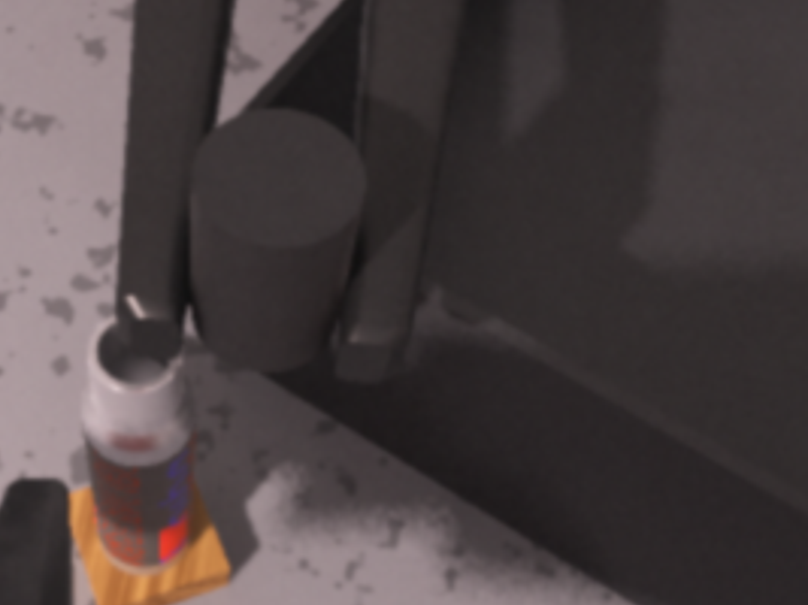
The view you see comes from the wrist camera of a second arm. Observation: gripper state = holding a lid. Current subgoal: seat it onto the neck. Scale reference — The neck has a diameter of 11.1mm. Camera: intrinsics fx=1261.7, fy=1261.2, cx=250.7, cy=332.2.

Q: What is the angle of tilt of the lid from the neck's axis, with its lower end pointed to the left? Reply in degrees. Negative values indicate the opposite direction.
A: 0

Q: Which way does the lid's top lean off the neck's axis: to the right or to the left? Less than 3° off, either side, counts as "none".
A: none

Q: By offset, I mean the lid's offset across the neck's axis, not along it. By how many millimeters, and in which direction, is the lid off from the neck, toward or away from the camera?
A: 3.4 mm away from the camera

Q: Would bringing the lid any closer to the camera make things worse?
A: No

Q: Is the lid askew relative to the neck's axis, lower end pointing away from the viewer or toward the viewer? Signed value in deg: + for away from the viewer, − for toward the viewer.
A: 0

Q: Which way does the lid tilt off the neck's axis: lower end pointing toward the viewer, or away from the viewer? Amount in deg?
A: 0°

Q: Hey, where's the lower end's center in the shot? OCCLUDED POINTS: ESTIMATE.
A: (264, 308)

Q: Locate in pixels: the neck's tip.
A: (135, 350)

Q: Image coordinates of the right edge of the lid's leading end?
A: (338, 311)

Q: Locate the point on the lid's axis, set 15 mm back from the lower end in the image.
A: (272, 233)

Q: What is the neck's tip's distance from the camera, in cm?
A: 14.8 cm

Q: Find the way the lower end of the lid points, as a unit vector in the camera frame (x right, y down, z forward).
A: [-0.05, 0.51, 0.86]

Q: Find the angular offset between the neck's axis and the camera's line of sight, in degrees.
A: 30

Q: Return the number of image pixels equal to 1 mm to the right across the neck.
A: 8.6

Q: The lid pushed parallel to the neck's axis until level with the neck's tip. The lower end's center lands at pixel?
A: (261, 328)
